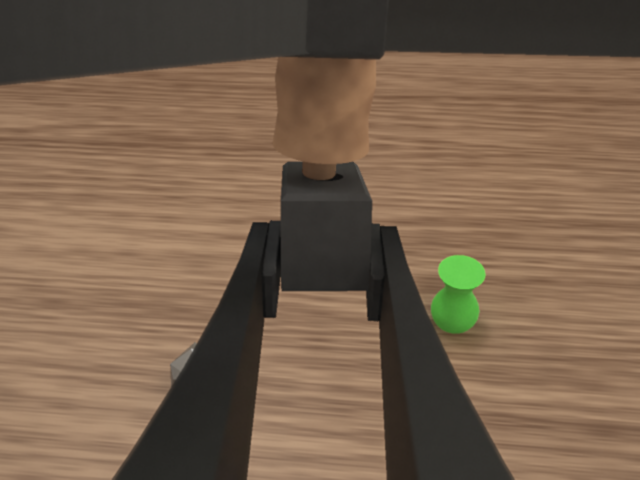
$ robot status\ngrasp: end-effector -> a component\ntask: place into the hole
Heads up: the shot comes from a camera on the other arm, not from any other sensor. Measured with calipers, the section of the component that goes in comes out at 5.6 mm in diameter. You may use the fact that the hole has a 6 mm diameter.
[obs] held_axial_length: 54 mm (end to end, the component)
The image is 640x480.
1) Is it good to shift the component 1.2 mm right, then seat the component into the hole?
No. Swing the component's back end 3.4 degrees left and 8.9 degrees to the far side, pivoting on its tip. Then make that move, and push it straight in.

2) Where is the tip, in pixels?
(318, 173)

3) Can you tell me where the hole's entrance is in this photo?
(325, 176)

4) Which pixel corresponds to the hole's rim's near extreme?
(325, 181)

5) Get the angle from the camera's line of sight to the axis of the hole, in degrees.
75.8

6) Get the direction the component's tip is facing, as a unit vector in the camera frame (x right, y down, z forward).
[-0.07, 0.88, 0.46]

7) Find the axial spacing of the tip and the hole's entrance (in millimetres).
0.6

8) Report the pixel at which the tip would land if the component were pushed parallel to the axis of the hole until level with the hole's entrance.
(318, 177)

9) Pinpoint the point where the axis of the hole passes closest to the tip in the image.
(325, 173)

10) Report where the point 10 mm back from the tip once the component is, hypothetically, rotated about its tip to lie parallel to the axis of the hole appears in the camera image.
(319, 113)
